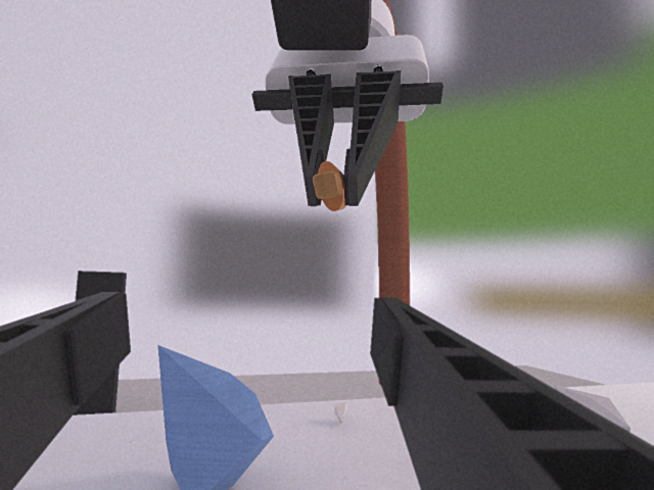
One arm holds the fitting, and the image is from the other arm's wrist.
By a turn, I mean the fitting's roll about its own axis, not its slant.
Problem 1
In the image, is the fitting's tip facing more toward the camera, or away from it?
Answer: Toward
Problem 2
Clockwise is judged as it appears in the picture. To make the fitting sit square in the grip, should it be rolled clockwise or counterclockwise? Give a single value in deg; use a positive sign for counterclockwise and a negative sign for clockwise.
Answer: -11
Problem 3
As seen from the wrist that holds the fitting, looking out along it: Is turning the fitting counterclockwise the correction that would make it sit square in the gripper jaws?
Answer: Yes
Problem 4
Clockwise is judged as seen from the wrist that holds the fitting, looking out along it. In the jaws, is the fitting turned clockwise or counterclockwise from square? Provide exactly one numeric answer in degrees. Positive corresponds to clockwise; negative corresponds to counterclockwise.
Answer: 11
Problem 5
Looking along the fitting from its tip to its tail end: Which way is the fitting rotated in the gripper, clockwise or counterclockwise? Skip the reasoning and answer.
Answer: Counterclockwise
